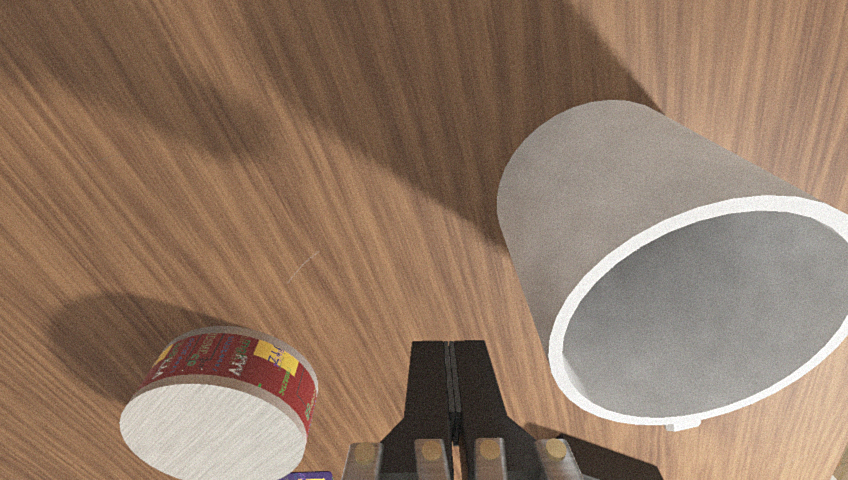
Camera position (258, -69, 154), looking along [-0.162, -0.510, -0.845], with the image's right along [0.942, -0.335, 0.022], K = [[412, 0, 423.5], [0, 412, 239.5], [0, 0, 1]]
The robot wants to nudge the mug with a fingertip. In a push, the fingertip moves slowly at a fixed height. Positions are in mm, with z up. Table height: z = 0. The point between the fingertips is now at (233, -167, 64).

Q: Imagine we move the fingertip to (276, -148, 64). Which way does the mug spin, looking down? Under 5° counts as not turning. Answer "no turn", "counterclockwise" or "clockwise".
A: clockwise
